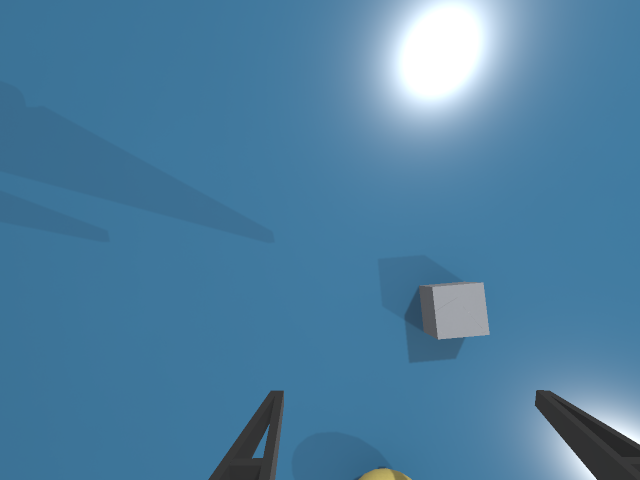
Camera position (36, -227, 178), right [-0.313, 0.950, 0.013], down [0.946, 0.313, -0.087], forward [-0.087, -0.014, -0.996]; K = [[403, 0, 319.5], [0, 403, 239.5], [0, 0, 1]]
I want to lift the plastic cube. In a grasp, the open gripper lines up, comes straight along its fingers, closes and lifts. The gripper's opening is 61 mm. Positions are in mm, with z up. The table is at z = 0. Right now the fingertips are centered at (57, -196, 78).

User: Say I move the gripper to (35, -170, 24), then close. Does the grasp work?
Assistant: No

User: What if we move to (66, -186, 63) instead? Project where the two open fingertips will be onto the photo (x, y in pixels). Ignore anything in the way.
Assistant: (309, 425) and (530, 424)
